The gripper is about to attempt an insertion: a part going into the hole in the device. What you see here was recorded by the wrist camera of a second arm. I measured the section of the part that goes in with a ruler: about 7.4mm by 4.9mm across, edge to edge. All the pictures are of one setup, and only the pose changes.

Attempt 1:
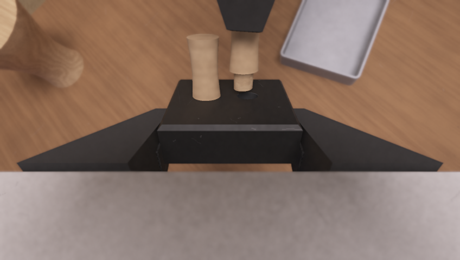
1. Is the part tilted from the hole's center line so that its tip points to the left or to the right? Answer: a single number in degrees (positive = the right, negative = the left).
0
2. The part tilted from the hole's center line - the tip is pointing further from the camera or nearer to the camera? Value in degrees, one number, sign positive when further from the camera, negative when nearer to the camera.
0
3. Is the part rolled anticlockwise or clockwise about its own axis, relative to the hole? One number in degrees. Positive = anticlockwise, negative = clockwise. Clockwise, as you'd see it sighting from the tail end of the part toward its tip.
12
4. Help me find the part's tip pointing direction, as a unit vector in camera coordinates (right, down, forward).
[0.00, 0.81, 0.58]

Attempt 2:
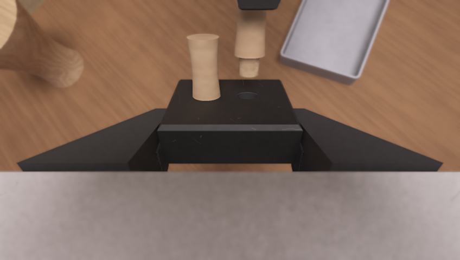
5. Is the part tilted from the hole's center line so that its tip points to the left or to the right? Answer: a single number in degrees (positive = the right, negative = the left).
0
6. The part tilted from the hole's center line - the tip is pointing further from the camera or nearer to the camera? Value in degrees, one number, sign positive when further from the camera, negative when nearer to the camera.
0
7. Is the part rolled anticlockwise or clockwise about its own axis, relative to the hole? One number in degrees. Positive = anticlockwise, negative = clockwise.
0
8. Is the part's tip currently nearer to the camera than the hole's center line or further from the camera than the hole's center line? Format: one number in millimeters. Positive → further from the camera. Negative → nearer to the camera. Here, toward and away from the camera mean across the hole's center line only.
0.0
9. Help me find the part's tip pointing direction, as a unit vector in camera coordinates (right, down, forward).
[0.00, 0.81, 0.58]

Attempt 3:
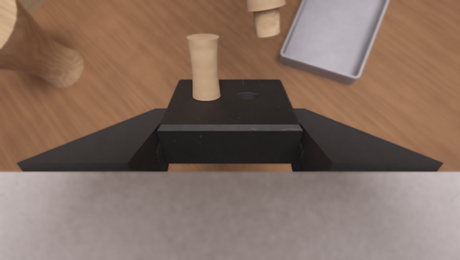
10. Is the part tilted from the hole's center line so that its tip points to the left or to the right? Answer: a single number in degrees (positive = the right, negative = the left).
10
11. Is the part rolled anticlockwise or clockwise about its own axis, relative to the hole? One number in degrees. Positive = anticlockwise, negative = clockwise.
2
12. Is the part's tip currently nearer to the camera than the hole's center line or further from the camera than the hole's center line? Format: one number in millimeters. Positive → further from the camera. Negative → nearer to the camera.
-8.0
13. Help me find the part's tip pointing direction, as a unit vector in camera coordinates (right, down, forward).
[0.17, 0.80, 0.57]

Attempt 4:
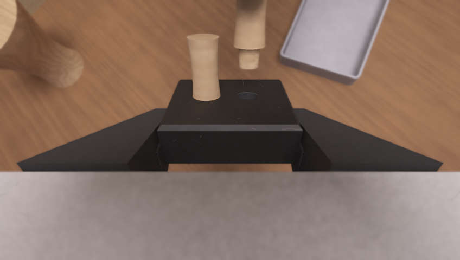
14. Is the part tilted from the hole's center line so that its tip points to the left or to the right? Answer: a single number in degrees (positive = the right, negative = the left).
0
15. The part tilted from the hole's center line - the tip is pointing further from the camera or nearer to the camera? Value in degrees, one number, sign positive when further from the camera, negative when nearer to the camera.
0
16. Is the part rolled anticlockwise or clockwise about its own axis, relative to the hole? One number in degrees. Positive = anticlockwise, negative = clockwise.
0
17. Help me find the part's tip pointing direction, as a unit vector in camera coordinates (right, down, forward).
[0.00, 0.81, 0.58]
